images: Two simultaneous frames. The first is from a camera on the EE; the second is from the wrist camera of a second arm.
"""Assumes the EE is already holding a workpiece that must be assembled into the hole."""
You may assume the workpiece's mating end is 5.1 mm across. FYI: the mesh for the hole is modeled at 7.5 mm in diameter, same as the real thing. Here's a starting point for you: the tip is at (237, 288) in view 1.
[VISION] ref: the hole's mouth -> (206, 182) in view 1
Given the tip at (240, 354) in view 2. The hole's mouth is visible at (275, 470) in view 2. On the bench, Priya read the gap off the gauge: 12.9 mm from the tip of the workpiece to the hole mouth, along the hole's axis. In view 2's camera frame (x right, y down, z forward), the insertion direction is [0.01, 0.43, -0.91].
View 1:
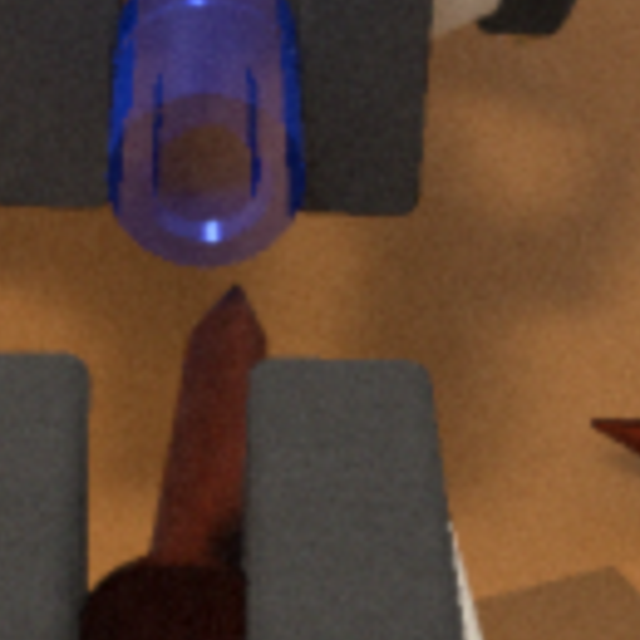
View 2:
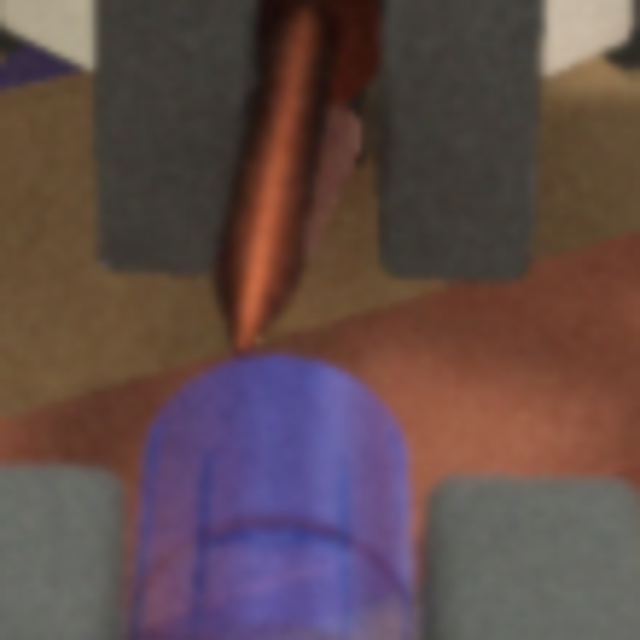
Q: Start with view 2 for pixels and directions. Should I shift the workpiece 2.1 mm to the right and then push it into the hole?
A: Not yet. Tilt the workpiece's rear end 5° to the left and 3° away from the viewer, pivoting on its tip. Then make that move, and slide it straight in.
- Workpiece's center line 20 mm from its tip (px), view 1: (211, 453)
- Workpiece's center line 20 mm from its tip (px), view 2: (275, 174)
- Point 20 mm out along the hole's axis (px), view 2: (279, 281)
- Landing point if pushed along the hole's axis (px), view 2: (235, 481)
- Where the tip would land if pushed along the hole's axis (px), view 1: (235, 191)

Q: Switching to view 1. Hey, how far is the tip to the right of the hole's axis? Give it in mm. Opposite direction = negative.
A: 2.0

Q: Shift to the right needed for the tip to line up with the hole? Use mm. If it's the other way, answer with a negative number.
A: -2.0
